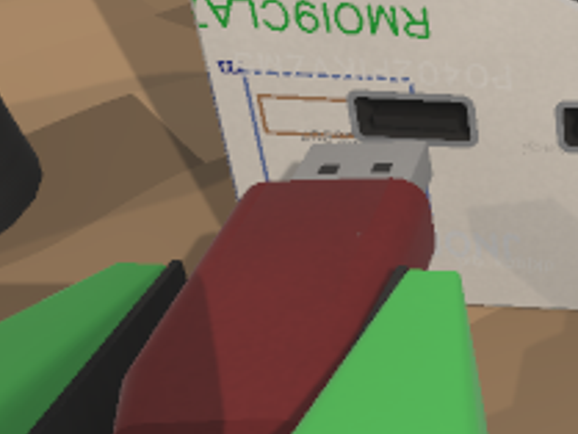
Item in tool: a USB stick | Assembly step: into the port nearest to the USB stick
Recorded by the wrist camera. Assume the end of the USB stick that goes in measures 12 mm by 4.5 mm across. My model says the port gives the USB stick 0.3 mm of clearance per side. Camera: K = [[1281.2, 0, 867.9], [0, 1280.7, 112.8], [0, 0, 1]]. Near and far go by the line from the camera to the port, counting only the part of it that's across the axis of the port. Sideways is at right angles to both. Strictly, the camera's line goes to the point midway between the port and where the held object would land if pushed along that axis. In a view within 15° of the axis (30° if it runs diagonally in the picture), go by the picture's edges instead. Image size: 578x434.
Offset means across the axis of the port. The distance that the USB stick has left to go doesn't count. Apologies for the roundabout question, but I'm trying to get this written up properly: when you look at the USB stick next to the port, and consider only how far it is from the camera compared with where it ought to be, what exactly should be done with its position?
Move it closer to the camera

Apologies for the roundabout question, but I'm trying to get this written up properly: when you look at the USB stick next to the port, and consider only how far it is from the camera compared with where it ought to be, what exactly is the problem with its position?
It's too far from the camera

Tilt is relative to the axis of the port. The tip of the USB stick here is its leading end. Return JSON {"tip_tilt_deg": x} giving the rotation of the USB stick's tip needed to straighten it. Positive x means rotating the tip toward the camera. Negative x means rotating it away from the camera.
{"tip_tilt_deg": 4}

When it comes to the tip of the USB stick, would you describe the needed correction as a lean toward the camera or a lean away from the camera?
Toward

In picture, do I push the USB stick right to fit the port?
Yes

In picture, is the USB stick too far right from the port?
No

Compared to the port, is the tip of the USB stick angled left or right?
Left.

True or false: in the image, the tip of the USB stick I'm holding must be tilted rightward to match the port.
True
